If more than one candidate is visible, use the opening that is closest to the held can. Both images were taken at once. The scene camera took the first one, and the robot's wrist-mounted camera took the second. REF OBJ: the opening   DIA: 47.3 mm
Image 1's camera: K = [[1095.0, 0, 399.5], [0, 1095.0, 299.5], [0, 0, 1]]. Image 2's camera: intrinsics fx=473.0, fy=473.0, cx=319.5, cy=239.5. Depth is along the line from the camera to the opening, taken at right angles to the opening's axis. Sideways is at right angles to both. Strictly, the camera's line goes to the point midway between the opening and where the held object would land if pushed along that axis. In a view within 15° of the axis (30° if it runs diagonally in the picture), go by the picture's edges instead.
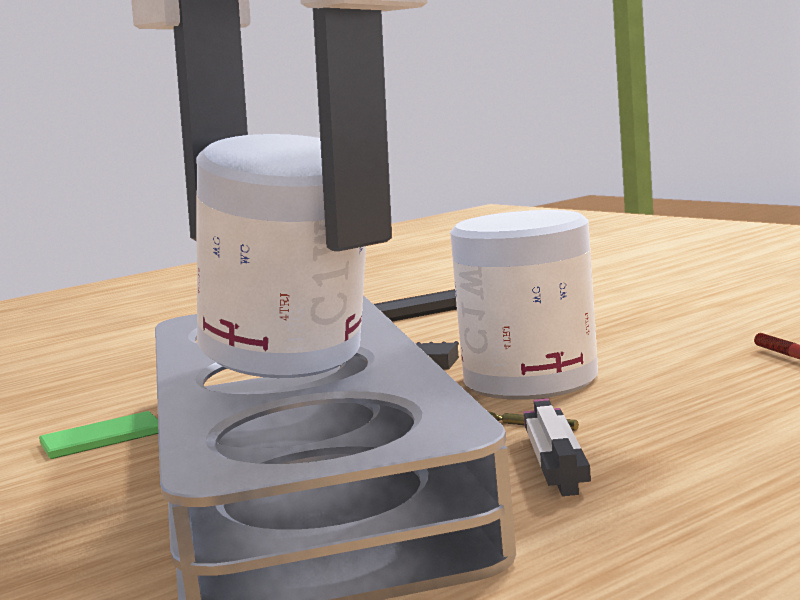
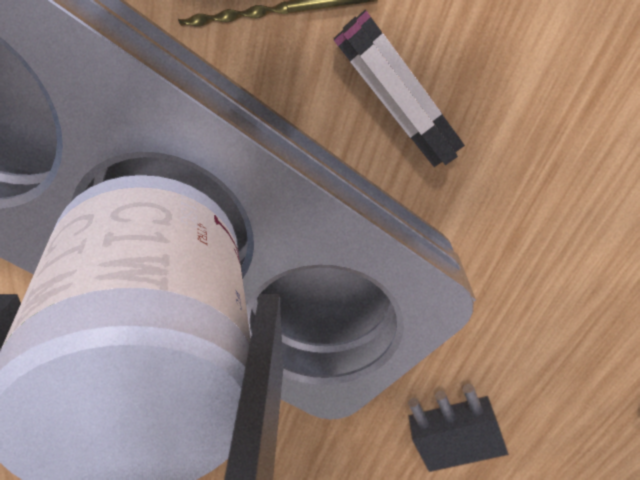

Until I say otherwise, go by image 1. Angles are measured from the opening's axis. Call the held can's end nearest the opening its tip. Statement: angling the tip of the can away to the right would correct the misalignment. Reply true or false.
true
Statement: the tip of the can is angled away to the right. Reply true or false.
false
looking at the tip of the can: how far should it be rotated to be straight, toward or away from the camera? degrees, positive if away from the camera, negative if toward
-11.7°
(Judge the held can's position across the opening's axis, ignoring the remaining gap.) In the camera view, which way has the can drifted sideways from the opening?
To the left
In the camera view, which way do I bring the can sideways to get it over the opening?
To the right
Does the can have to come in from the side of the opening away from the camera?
Yes
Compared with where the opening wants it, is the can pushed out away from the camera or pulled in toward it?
Pushed out
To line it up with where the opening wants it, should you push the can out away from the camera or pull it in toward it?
Pull in
